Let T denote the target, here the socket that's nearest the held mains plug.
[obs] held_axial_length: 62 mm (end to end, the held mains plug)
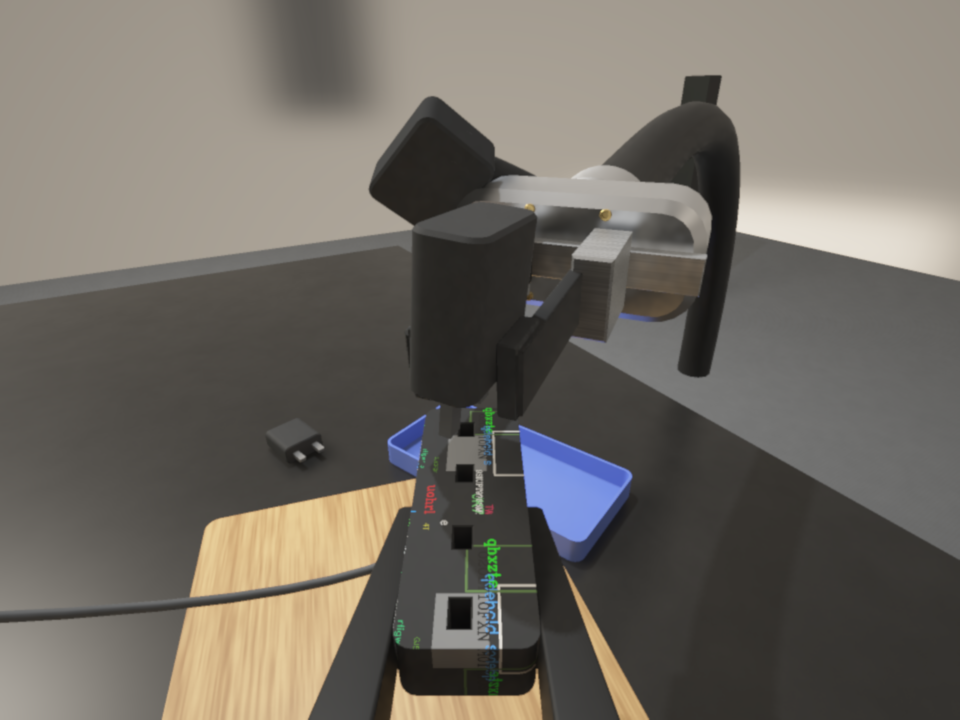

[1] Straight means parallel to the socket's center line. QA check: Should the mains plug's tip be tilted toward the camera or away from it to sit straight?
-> The tip should be tilted 2° away from the camera.
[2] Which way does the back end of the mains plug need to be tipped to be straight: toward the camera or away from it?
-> The back end needs to be tipped toward the camera.
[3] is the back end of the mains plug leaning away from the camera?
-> yes
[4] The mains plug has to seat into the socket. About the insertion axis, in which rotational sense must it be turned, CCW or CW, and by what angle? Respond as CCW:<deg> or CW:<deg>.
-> CCW:24
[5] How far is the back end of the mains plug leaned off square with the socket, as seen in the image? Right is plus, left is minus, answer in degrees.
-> 5°
